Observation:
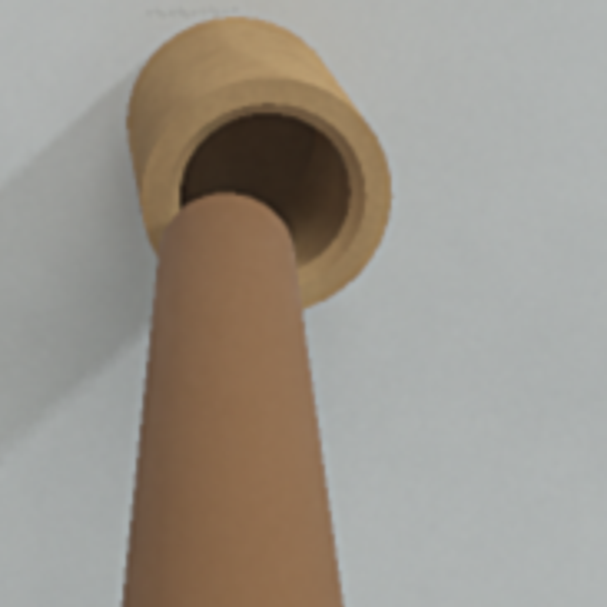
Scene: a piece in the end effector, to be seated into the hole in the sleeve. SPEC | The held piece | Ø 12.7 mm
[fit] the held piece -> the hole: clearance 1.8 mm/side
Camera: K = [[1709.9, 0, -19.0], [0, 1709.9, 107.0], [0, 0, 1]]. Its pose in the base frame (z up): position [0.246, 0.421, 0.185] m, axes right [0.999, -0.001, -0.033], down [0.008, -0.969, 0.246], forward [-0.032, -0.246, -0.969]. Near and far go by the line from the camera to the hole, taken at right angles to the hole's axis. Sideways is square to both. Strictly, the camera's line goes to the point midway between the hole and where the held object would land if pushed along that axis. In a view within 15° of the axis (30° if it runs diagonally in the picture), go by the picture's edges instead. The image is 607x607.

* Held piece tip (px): (225, 259)
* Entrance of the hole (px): (266, 198)
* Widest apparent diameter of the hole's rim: 174 px
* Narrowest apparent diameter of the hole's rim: 163 px
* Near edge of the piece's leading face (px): (203, 197)
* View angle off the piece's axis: 18 degrees
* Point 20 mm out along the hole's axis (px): (297, 270)
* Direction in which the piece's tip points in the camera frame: [0.13, -0.23, 0.96]
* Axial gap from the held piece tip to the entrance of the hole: 3.0 mm
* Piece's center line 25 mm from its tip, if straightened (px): (259, 363)
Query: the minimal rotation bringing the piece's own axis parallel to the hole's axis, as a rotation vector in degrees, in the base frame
[1, 6, 0]
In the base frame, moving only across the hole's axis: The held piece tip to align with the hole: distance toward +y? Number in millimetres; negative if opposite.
5.0
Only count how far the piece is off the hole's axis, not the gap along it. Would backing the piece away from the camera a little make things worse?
Yes
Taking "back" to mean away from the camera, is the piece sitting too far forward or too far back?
too far back
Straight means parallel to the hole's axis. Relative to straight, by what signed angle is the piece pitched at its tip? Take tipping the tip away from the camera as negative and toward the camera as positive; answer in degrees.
-3°
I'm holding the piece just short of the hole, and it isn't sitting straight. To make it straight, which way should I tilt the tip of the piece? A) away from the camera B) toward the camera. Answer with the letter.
B
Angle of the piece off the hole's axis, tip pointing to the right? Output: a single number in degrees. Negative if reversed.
5
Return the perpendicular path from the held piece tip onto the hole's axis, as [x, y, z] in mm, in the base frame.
[3.9, 5.0, 0.0]
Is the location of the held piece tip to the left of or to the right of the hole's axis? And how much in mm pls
Left, 5.5 mm
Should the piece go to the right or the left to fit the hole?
It should go to the right.
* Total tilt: 6 degrees
